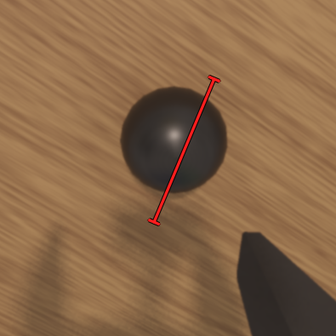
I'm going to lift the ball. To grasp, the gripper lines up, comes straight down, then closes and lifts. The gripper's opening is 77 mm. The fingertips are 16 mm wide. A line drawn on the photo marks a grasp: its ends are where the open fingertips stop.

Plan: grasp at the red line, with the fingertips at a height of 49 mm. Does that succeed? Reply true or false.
false
